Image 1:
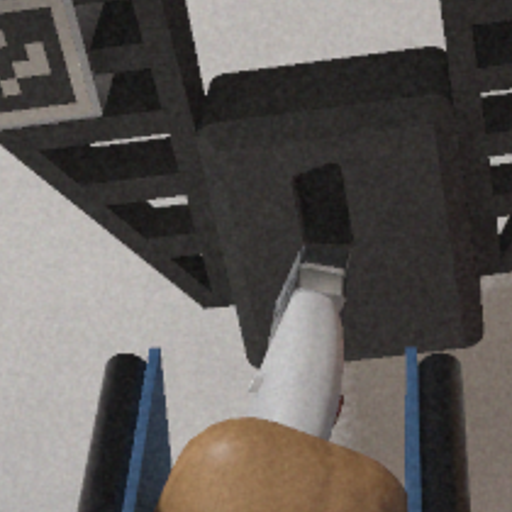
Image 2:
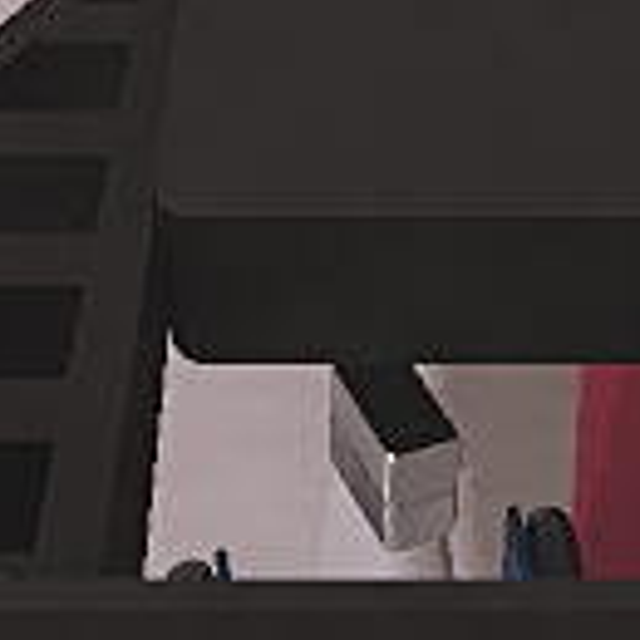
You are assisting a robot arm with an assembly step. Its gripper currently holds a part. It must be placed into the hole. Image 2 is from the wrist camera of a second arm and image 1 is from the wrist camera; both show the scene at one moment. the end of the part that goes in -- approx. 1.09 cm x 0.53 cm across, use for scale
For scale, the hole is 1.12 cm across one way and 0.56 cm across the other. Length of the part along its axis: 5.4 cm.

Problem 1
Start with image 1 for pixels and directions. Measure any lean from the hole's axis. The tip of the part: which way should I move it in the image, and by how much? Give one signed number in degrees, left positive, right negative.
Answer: 2°
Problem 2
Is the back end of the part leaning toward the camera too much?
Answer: Yes
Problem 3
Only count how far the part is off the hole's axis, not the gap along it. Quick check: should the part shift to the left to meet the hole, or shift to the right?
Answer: It should shift to the right.
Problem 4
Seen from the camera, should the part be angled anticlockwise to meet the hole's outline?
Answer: Yes
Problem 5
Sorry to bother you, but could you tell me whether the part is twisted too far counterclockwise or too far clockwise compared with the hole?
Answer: Clockwise
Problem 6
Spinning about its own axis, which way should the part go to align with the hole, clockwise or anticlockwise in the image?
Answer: It should go anticlockwise.
